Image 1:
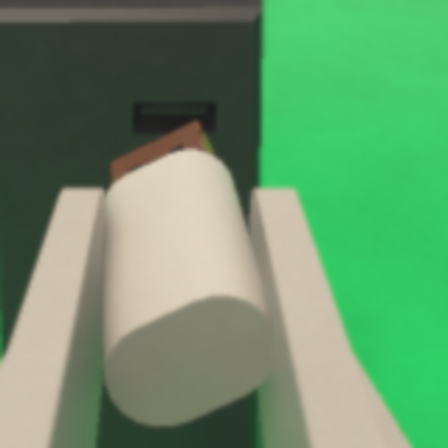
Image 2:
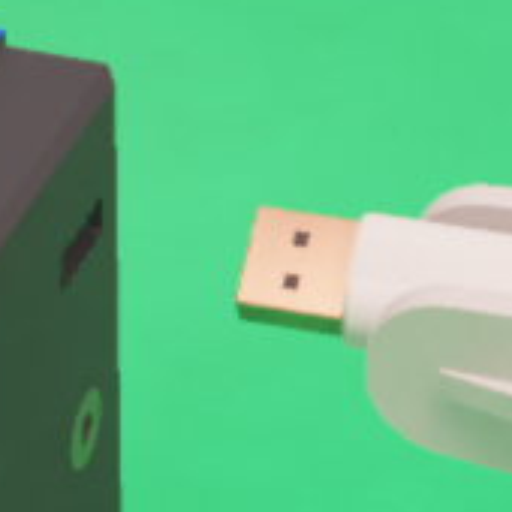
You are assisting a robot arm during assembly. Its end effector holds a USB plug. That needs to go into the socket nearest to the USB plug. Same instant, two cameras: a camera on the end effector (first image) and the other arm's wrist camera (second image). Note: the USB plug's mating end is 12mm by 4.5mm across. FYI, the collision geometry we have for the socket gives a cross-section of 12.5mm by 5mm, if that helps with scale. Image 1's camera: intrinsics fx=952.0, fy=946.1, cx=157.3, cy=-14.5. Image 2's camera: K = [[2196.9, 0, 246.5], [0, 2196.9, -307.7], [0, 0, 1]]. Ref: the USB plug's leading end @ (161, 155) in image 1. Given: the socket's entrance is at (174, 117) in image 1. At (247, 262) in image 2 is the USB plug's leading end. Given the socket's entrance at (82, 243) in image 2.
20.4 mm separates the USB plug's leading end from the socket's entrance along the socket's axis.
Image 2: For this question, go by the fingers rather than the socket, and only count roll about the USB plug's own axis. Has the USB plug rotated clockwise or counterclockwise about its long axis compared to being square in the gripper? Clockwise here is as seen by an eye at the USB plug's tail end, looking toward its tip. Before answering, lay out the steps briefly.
Across its tip, its midline runs from (235, 311) to (259, 215)
Square in the fingers, that would run from (234, 294) to (259, 231)
So it's rolled about 26° counterclockwise
So: counterclockwise
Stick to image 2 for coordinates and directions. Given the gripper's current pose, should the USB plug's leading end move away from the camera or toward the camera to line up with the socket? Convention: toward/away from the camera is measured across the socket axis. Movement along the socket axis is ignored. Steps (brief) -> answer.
Image 2: tip at (247, 262), socket at (82, 243)
Image 1: tip at (161, 155), socket at (174, 117)
Let g be the gap along the axis, d the offset away from image 2's camera, and s the offset downward in image 2
s ≈ -1.5 mm
In image 2 it looks 18.5 mm out along the axis: 0.95 g + 0.31 d = 18.5
In image 1 it looks -1.5 mm across the axis (right is positive): 0.8 d - 0.6 s = -1.5
Solving: g = 20.5 mm, d = -3.0 mm
So: away
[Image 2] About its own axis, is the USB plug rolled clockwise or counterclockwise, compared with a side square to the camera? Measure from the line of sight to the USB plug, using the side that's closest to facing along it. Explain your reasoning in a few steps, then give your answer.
Across its tip, its midline runs from (235, 311) to (259, 215)
Square to the camera, that would run from (239, 317) to (255, 207)
So it's rolled about 28° clockwise
So: clockwise
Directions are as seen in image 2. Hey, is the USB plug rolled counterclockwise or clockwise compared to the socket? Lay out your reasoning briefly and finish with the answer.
Across its tip, its midline runs from (235, 311) to (259, 215)
Matched to the socket, that would run from (234, 294) to (259, 231)
So it's rolled about 26° counterclockwise
So: counterclockwise
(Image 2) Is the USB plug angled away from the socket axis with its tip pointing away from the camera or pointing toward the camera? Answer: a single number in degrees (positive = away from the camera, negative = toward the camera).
-4
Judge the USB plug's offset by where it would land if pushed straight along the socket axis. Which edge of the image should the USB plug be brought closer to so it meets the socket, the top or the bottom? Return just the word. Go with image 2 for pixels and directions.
bottom
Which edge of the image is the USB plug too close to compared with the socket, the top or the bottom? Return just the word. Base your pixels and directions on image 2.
top
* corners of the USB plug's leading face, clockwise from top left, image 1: (110, 161), (197, 119), (212, 149), (126, 191)
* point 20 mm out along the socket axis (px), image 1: (173, 176)
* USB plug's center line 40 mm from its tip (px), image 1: (190, 354)
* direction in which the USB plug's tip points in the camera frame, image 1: [-0.06, -0.24, 0.97]
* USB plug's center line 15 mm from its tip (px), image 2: (380, 283)
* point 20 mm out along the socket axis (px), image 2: (247, 276)
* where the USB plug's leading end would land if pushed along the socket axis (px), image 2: (76, 228)
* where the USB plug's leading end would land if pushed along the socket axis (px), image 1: (163, 98)
